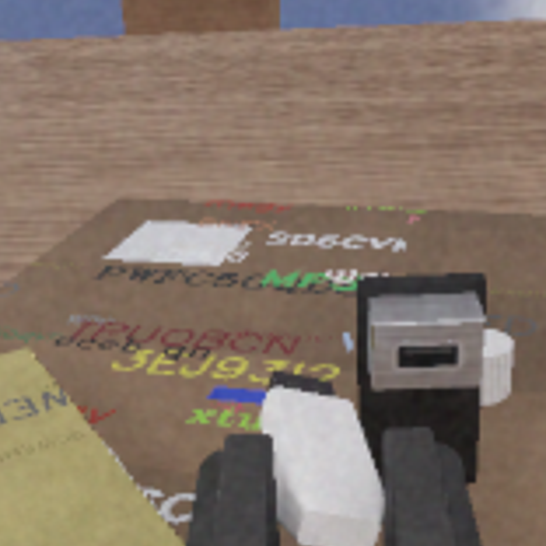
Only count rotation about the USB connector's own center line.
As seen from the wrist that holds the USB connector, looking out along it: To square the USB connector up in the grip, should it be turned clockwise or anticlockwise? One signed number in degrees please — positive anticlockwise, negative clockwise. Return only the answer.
+18
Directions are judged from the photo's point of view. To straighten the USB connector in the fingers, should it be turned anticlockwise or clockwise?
anticlockwise
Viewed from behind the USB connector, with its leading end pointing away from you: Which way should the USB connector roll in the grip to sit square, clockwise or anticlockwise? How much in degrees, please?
anticlockwise, 18°
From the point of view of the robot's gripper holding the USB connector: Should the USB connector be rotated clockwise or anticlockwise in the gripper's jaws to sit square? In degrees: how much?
anticlockwise, 18°
